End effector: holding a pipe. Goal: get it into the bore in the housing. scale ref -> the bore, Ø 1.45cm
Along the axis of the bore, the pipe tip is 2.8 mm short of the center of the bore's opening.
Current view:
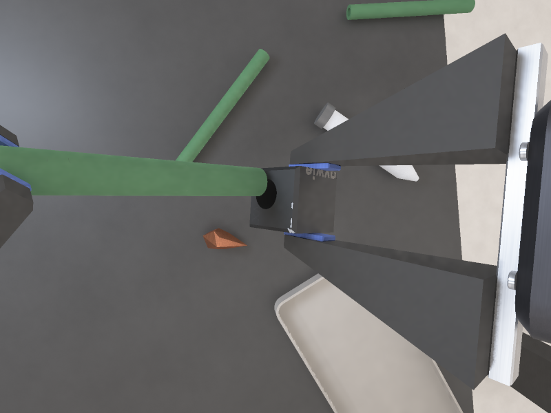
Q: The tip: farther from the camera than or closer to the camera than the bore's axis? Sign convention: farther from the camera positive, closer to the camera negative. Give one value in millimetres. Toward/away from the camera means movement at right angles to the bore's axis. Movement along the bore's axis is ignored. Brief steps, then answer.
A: Tip at [257, 182], bore at [266, 193]
Gap along the axis ≈ 2.8 mm
Pushed straight in, it lands at [262, 182]
Its miss has a component of 4.9 px farther from the camera
Scale that way ≈ 1.41 px/mm
Offset = 4.9 / 1.41 = 3.5 mm
Answer: +3.5
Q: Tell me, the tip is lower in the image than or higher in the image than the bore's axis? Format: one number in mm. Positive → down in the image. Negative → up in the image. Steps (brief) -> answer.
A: Tip at [257, 182], bore at [266, 193]
Gap along the axis ≈ 2.8 mm
Pushed straight in, it lands at [262, 182]
Its miss has a component of 10.9 px up in the image
Scale that way ≈ 2.1 px/mm
Offset = 10.9 / 2.1 = 5.2 mm
Answer: -5.2
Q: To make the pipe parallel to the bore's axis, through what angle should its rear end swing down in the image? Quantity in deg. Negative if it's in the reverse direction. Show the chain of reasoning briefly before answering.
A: Tip at [257, 182]
50 mm back along its center line: [153, 177]
If it were straight, that would be at [154, 169]
The difference has a component of 7.6 px down in the image
At about 2.75 px/mm, that's 7.6 / 2.75 = 2.8 mm
Its rear end leans asin(2.8 / 50) = 3° that way, so its tip points up in the image
Answer: -3
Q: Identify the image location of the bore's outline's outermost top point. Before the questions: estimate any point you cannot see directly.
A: [267, 178]
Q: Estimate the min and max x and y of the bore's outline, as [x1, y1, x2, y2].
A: [256, 178, 276, 209]
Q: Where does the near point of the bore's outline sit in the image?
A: [276, 195]
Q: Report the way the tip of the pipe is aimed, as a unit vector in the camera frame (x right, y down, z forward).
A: [0.72, -0.02, 0.70]
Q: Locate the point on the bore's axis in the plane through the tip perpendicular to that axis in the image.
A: [261, 193]
